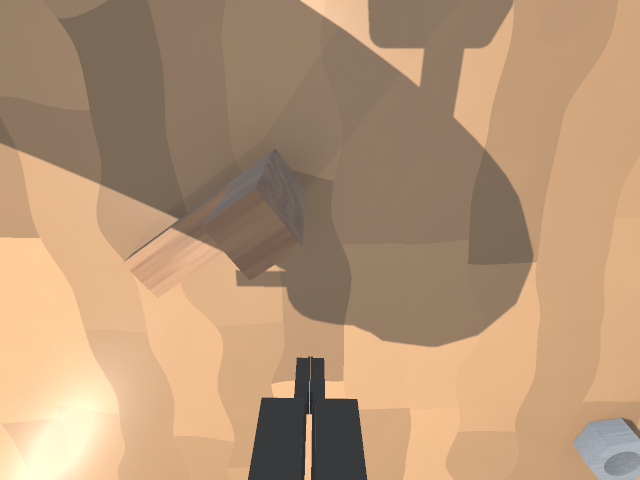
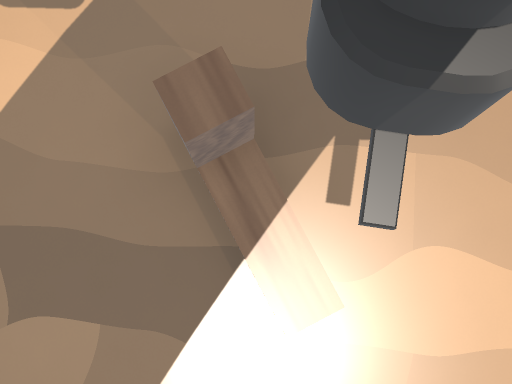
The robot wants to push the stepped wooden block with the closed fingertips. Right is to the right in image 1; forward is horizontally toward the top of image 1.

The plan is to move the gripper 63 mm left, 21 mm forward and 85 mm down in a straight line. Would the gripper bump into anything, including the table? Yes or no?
Yes
